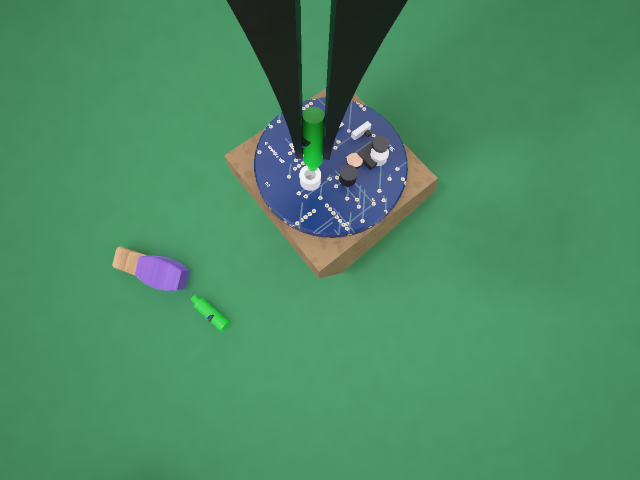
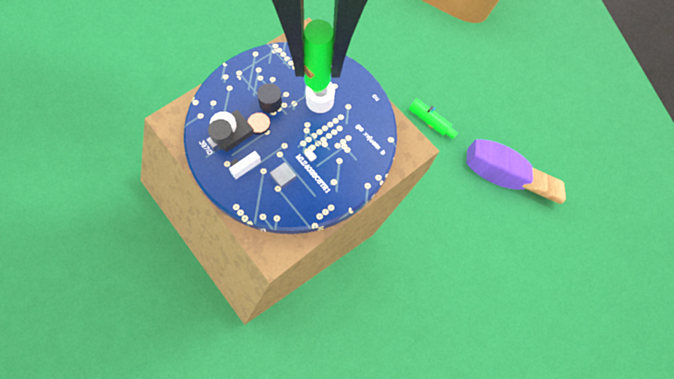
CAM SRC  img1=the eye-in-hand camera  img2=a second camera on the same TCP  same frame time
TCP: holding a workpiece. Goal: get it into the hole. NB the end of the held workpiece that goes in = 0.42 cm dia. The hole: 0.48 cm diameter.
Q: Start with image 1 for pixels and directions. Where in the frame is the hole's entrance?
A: (310, 174)
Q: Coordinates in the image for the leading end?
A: (312, 167)
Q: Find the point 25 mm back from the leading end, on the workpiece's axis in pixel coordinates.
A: (313, 123)
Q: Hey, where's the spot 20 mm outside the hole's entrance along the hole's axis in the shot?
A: (310, 148)
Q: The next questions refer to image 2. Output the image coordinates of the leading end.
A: (317, 86)
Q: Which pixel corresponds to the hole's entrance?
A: (320, 90)
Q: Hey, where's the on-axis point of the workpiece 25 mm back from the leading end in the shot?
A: (318, 40)
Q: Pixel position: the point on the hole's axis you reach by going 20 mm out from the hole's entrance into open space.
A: (322, 49)
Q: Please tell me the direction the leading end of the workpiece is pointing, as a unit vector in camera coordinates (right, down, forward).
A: [-0.03, 0.26, 0.96]
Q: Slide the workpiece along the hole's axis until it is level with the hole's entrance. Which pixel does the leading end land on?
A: (317, 93)
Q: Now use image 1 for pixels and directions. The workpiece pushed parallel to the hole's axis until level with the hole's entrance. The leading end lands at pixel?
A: (312, 171)
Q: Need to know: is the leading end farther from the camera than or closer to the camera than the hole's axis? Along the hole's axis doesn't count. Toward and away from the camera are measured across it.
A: farther
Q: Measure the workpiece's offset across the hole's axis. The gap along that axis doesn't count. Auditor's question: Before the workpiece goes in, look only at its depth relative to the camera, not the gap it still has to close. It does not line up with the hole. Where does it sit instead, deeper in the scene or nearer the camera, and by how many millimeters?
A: Deeper in the scene, 1 mm
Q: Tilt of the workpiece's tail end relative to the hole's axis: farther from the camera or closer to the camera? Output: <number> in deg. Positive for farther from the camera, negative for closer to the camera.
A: 7
